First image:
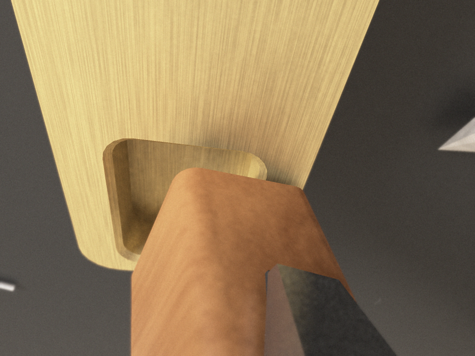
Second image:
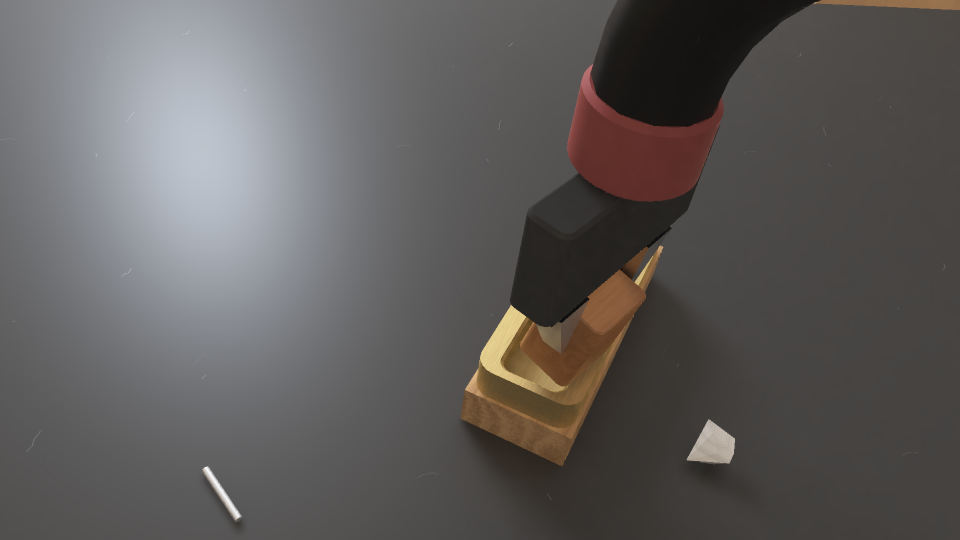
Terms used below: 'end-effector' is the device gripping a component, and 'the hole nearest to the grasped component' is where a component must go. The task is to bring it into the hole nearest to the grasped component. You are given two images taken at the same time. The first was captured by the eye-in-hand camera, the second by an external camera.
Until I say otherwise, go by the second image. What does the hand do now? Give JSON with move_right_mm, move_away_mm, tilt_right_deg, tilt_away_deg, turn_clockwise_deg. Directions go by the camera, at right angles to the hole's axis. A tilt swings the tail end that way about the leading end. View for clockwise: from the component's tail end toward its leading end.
{"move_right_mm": -9.6, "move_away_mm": 1.2, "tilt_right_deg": -12, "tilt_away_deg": 0, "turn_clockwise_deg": -16}
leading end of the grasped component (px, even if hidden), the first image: [213, 237]
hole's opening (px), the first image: [183, 216]
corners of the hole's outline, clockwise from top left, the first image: [107, 141], [264, 159], [234, 267], [123, 258]
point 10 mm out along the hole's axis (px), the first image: [179, 243]
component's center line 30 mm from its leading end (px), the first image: [233, 338]
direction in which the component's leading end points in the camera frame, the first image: [-0.21, -0.68, 0.70]
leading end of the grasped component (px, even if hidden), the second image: [564, 347]
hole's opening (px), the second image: [547, 348]
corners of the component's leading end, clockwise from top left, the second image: [518, 346], [565, 309], [608, 347], [562, 388]
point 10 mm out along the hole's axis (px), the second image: [550, 338]
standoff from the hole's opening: 7.3 mm
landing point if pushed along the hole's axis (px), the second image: [562, 354]
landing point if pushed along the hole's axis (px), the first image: [214, 218]
